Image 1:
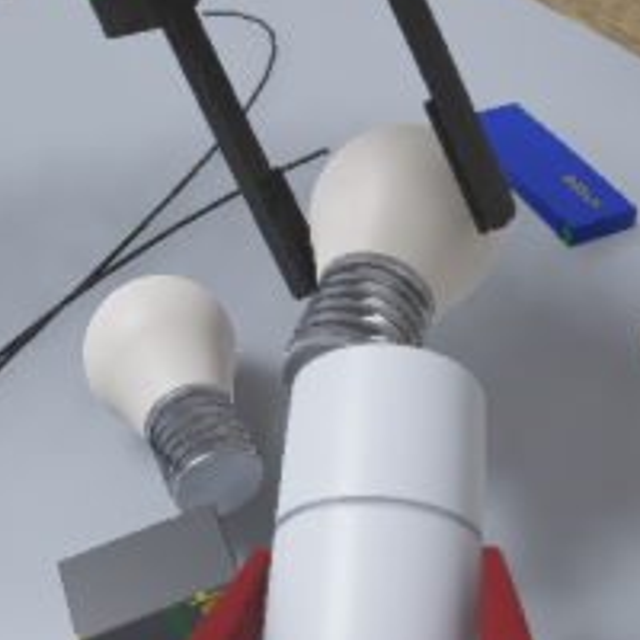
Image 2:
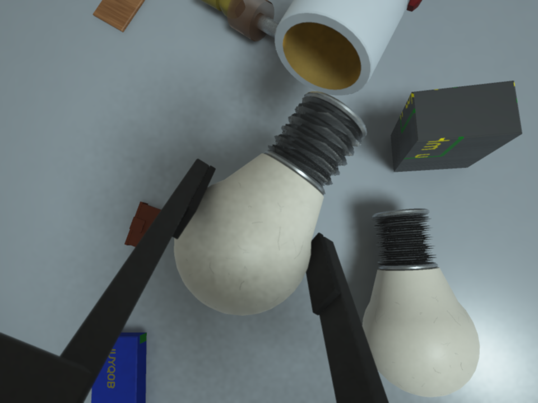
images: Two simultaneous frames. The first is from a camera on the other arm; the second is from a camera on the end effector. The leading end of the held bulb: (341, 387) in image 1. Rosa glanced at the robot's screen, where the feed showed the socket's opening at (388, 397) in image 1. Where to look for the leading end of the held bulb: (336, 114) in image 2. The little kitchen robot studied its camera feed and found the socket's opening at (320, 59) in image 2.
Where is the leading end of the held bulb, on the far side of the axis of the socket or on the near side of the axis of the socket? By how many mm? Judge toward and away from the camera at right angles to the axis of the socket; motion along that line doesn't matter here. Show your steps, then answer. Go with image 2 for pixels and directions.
Image 2: leading end at (336, 114), socket at (320, 59)
Image 1: leading end at (341, 387), socket at (388, 397)
Let g be the gap along the axis, d the offset away from image 2's camera, and s the offset to the right in image 2
s ≈ 13.4 mm
In image 2 it looks 11.9 mm out along the axis: 0.79 g + 0.61 d - 0.05 s = 11.9
In image 1 it looks 1.3 mm out along the axis: 0.86 g - 0.48 d - 0.19 s = 1.3
Solving: g = 9.3 mm, d = 8.6 mm
=> Far side, 8.6 mm

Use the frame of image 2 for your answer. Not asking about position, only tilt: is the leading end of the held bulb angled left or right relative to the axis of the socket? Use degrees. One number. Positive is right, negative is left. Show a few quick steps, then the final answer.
Leading end at (336, 114)
50 mm back along its center line: (251, 232)
If it were straight, that would be at (267, 243)
The difference has a component of 17.9 px left
At about 3.07 px/mm, that's 17.9 / 3.07 = 5.8 mm
Its tail end leans asin(5.8 / 50) = 7° that way, so its leading end points right
=> +7

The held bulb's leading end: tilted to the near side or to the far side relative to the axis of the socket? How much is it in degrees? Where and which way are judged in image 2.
Near side, 13°
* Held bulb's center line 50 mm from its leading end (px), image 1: (402, 231)
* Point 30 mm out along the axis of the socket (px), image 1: (399, 266)
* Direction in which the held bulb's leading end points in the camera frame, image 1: [-0.19, 0.79, -0.58]
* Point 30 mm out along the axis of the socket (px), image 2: (277, 134)
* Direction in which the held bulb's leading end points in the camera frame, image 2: [0.58, -0.81, -0.01]
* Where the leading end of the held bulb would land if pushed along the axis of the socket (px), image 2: (347, 93)
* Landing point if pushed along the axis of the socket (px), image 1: (336, 428)
